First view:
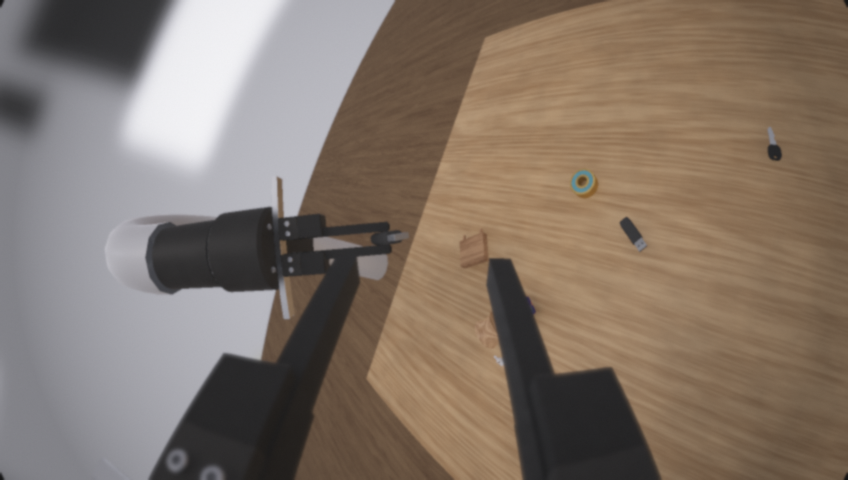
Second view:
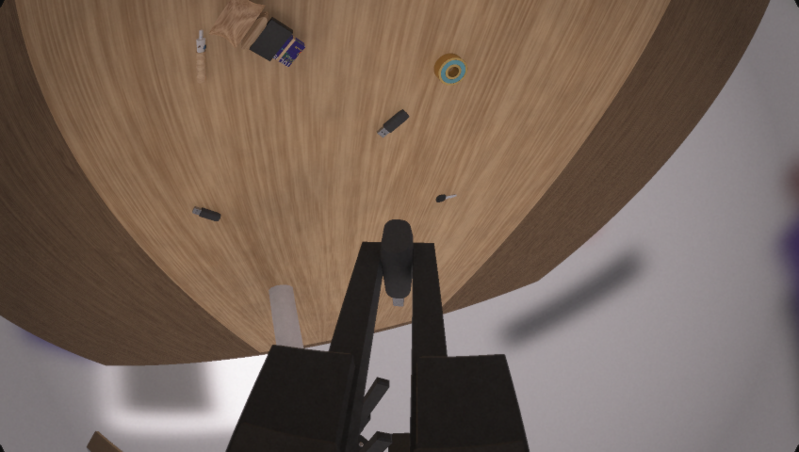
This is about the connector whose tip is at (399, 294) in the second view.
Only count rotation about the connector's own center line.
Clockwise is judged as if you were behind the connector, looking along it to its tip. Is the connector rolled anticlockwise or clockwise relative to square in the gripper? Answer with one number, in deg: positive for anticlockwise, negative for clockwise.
-4.7
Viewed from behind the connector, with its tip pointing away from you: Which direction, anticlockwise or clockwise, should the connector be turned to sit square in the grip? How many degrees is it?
4.7° anticlockwise
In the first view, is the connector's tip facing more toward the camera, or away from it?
toward
